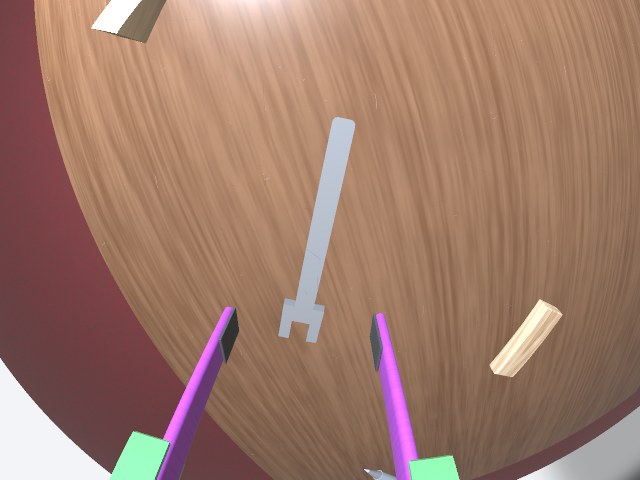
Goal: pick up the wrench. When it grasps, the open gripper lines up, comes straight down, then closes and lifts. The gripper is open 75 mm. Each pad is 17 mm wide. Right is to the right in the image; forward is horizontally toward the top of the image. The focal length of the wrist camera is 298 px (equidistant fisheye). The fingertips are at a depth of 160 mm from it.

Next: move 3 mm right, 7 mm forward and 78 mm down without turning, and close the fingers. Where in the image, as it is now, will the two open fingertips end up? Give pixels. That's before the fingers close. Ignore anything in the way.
(267, 252) and (363, 255)

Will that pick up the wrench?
Yes
